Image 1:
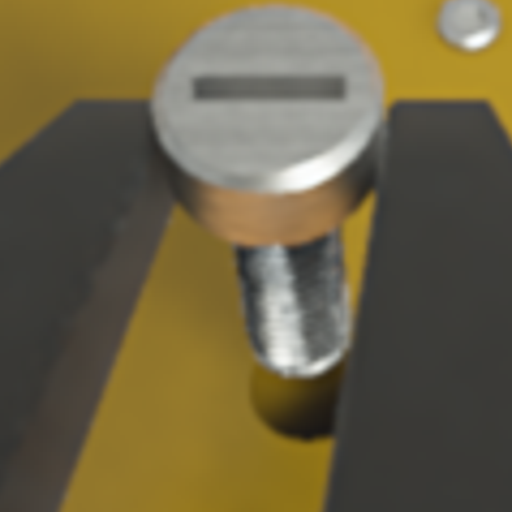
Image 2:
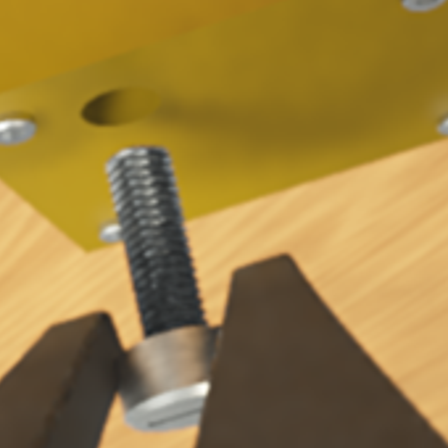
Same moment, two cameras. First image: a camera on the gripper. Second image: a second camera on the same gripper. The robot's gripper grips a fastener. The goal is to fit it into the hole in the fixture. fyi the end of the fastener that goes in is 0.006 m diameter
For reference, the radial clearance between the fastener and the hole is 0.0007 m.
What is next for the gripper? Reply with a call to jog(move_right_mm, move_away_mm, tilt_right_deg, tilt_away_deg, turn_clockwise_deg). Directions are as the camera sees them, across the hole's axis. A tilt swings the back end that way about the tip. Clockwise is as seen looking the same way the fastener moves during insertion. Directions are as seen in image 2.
jog(-0.5, -0.5, 0, 0, 0)
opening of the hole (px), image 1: [311, 384]
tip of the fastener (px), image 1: [299, 331]
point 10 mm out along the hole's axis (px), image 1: [299, 295]
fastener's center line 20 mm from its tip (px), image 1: [272, 129]
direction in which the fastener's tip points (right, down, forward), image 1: [0.00, 0.68, 0.73]
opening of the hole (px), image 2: [120, 107]
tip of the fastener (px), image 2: [138, 158]
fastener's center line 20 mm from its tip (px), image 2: [184, 371]
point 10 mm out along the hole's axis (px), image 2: [142, 206]
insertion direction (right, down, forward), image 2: [-0.25, -0.87, 0.42]
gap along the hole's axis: 5.2 mm
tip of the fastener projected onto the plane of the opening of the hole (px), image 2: [126, 108]
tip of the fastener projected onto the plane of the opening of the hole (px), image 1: [305, 376]
